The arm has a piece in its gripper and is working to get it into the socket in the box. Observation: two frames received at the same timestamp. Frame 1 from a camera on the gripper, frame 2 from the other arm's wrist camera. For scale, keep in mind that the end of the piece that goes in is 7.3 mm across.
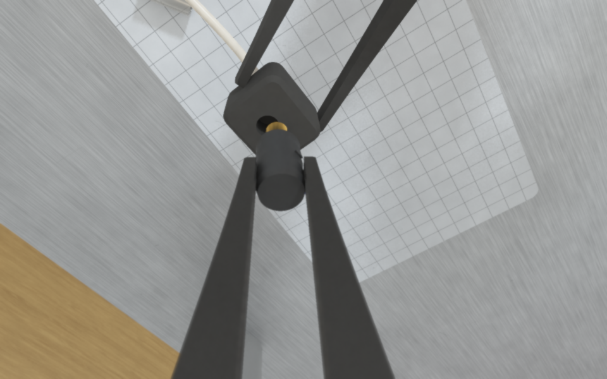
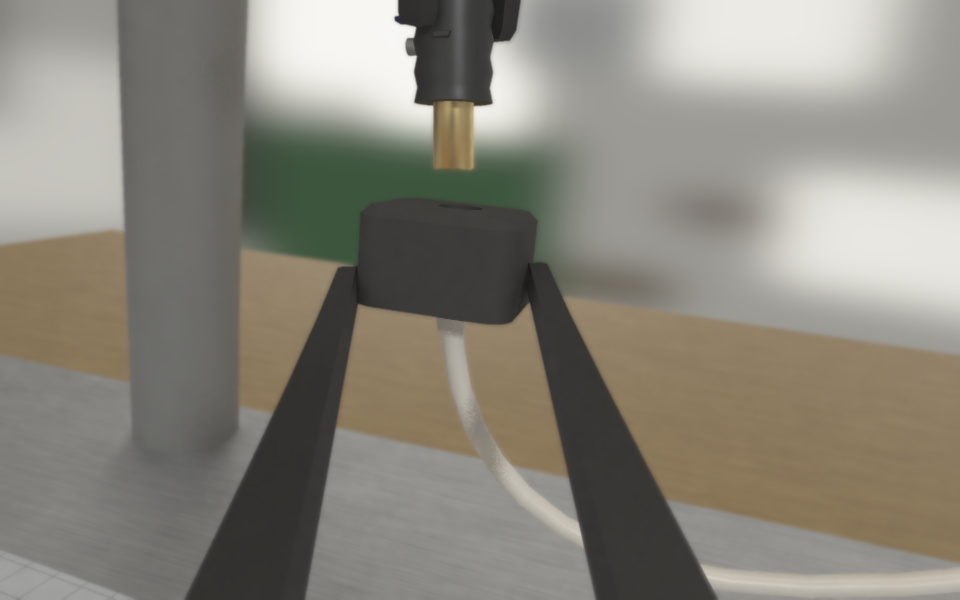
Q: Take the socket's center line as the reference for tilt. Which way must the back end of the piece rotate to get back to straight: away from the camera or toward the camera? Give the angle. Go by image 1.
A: Toward the camera, 4.7°

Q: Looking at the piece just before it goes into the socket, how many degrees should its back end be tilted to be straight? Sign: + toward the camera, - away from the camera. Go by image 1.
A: +4.7°

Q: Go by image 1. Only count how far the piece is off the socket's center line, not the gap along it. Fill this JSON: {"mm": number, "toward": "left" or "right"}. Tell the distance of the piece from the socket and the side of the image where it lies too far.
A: {"mm": 3.1, "toward": "right"}

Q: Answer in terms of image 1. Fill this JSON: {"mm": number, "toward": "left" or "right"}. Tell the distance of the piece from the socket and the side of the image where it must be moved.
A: {"mm": 3.1, "toward": "left"}

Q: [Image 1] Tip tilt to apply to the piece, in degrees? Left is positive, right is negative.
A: -2.2°

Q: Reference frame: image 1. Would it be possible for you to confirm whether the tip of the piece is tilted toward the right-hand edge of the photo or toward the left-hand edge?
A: It is tilted toward the left-hand edge.

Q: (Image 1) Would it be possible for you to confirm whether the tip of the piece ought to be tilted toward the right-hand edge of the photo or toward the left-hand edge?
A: It ought to be tilted toward the right-hand edge.

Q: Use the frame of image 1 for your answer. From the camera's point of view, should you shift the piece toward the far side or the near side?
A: The far side
